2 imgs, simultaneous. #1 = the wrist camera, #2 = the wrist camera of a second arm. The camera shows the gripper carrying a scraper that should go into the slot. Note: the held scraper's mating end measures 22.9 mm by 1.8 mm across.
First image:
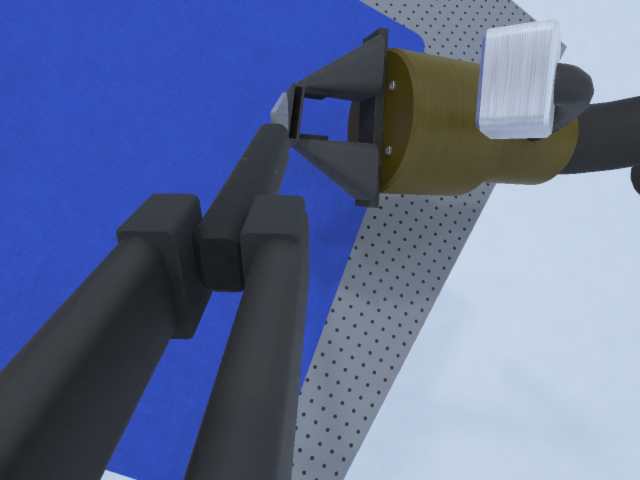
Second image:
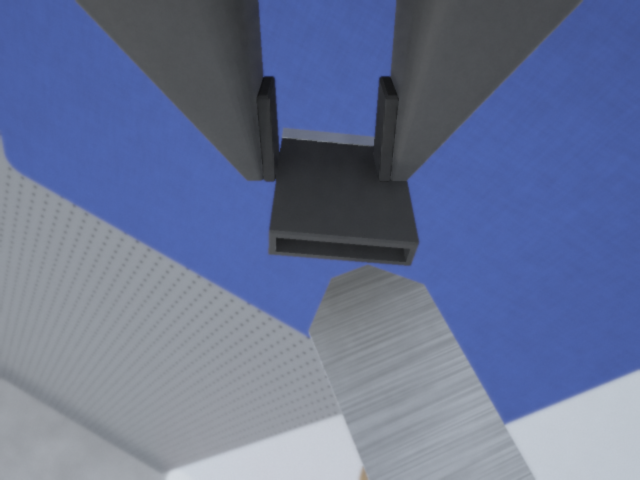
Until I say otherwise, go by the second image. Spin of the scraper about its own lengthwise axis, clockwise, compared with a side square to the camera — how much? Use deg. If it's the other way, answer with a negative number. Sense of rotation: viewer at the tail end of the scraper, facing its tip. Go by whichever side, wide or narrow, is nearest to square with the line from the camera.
13
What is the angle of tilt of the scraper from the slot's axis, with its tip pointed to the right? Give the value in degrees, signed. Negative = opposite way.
-22
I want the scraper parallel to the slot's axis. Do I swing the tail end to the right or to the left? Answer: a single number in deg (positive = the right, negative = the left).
-22
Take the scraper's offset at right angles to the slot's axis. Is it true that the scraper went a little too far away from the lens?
Yes
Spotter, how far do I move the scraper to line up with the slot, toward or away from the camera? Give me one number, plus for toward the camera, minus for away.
+4.4 mm
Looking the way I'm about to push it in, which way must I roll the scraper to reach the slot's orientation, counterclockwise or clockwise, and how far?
Clockwise, 10°.
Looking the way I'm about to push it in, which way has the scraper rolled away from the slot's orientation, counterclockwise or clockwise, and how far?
Counterclockwise, 10°.
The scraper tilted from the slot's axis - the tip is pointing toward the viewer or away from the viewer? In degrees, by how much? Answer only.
Toward, 16 degrees
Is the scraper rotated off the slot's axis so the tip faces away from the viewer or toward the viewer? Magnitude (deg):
Toward, 16 degrees
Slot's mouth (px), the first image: (295, 112)
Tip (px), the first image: (287, 114)
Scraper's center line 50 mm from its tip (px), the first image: (274, 144)
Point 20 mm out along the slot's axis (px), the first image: (303, 104)
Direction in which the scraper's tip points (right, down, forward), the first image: [0.03, -0.49, 0.87]
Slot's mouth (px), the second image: (342, 250)
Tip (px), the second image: (349, 272)
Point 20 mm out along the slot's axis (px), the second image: (345, 343)
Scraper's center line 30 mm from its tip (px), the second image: (426, 428)
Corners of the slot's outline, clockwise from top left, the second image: (276, 237), (410, 248), (405, 262), (275, 251)
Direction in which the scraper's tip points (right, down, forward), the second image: [-0.38, -0.80, 0.47]
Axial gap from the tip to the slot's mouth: 1.6 mm
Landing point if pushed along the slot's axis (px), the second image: (349, 265)
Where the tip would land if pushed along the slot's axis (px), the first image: (286, 115)
